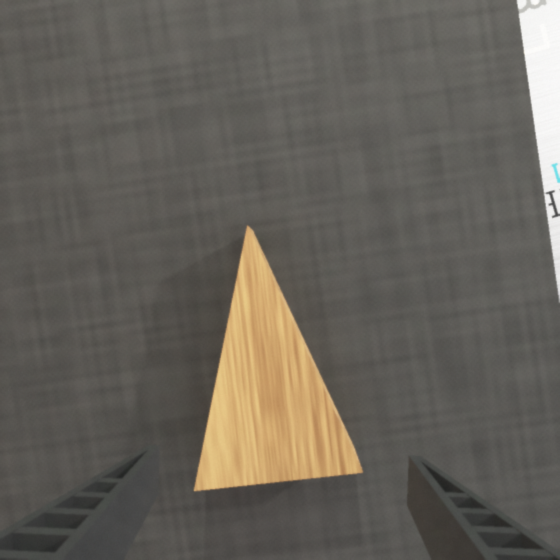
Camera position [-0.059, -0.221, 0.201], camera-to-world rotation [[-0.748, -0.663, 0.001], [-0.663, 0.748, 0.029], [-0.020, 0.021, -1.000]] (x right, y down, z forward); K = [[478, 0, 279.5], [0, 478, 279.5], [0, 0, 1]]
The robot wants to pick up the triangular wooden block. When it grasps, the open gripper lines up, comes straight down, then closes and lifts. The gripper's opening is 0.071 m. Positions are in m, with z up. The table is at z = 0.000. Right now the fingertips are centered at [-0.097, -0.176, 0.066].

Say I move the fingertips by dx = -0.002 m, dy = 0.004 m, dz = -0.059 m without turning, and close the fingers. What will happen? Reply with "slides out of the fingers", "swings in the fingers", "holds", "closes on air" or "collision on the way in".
holds

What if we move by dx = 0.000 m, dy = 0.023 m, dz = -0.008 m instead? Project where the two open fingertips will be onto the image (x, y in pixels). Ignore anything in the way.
[115, 515] and [349, 526]

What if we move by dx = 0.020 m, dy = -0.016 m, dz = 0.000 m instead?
[144, 381] and [393, 391]

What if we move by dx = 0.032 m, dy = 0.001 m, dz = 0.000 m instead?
[74, 397] and [322, 407]
